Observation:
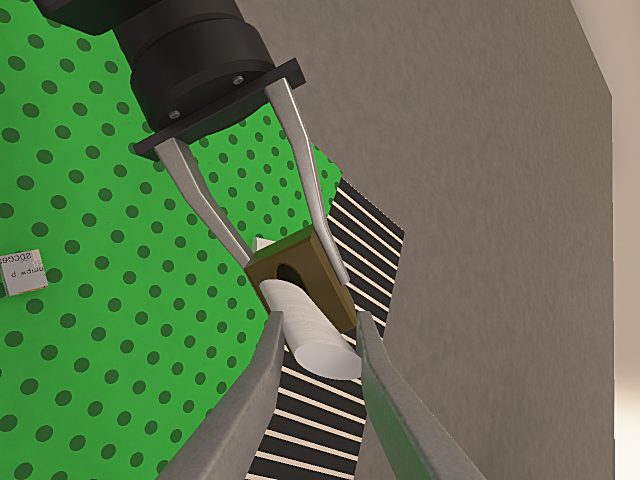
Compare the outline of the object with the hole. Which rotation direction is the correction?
Clockwise

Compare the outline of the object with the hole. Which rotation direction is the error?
Counterclockwise

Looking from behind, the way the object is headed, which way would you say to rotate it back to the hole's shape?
Clockwise.

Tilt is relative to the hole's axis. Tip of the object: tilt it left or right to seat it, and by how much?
Right by 14°

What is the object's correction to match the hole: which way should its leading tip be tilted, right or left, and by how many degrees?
Right, 14 degrees

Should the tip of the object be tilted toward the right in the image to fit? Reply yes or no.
yes

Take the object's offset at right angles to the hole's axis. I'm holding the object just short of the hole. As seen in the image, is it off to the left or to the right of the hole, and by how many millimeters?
To the left, 3 mm

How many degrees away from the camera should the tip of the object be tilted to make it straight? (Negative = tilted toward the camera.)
-7°

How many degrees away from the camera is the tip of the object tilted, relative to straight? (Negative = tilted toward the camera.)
7°

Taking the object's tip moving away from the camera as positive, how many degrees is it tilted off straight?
7°

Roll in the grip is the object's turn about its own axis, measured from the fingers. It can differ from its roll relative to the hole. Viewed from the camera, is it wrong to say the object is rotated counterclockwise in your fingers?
Yes

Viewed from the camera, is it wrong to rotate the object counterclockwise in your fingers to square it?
No

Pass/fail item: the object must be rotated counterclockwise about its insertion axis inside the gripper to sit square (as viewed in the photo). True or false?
True
